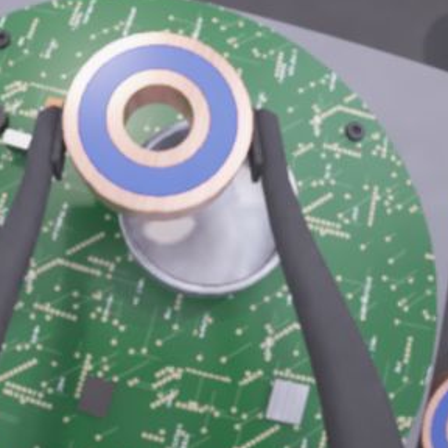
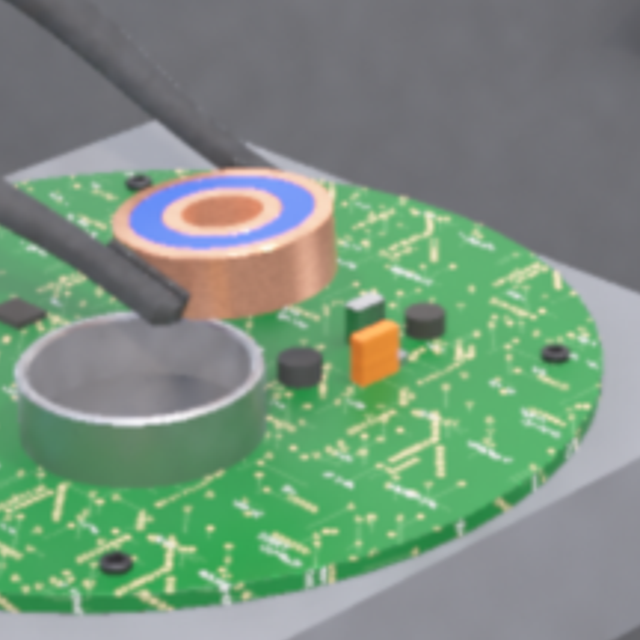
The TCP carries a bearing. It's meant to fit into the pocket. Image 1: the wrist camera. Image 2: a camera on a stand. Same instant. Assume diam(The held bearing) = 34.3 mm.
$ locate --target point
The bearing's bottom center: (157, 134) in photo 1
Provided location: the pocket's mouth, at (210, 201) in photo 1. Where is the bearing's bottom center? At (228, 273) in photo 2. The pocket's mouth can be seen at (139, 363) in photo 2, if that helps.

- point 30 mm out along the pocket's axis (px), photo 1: (227, 154)
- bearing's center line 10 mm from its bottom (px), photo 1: (158, 117)
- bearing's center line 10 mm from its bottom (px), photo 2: (222, 213)
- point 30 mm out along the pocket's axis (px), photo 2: (129, 186)
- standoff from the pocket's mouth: 13.0 mm
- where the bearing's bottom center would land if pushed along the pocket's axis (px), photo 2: (231, 348)
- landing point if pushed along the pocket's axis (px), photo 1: (156, 156)
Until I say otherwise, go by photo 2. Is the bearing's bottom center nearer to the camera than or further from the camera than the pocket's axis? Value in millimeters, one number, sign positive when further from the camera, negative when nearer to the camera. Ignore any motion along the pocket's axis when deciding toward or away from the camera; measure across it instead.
3.9
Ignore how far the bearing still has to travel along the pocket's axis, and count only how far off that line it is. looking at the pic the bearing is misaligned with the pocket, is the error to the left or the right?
to the right
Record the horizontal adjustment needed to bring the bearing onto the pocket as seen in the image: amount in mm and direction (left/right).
14.6 mm left
